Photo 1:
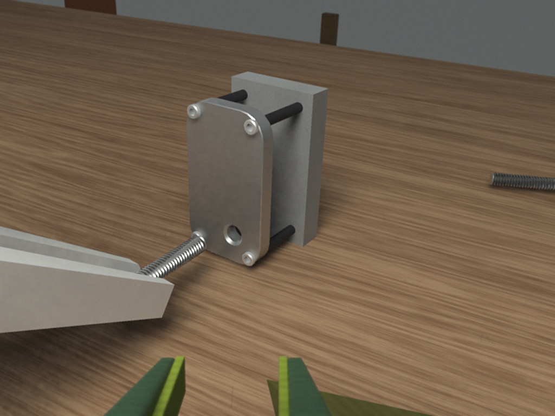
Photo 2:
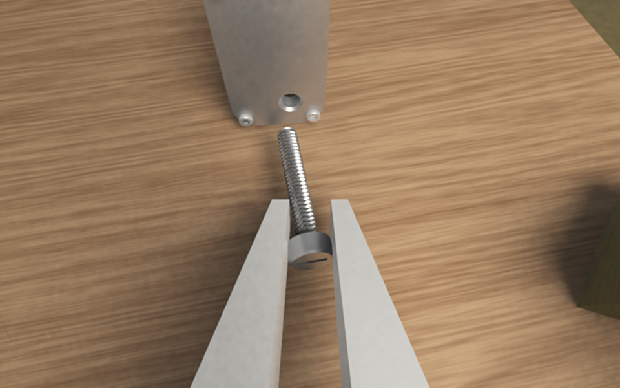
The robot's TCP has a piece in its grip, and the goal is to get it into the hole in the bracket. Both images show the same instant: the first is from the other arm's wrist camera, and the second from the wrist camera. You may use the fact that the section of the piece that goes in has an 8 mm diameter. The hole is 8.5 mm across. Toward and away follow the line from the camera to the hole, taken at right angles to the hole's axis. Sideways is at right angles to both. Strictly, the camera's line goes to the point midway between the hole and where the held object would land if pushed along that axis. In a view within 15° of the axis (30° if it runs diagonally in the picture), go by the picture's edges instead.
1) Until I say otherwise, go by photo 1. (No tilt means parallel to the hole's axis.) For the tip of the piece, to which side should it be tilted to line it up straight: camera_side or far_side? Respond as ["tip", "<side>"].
["tip", "camera_side"]

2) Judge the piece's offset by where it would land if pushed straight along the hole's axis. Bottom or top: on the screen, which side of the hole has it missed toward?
top

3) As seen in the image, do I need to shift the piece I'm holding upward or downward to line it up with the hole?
downward
